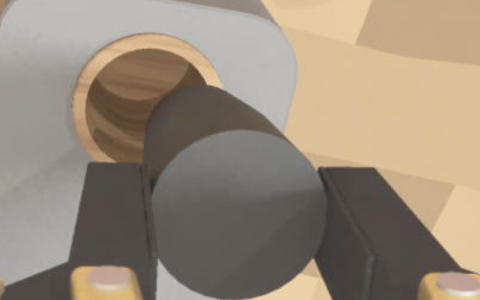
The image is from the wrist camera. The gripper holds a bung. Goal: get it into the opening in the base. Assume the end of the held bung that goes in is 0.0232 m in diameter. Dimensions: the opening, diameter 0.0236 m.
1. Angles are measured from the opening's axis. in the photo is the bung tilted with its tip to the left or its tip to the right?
left
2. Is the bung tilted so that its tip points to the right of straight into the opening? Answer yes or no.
no
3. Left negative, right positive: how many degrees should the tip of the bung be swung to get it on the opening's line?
3°
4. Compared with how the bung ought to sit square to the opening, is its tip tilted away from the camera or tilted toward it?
Away from the camera
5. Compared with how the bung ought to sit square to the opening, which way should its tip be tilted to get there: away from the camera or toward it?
Toward it
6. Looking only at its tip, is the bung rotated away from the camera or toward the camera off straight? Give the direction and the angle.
Away from the camera, 4°
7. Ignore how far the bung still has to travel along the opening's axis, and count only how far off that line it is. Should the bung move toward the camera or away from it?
toward
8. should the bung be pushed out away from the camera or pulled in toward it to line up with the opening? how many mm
pulled in toward the camera, 3.7 mm
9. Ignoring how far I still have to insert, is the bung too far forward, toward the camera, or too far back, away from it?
It's too far back.
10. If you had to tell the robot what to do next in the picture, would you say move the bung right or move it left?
I'd say move it left.
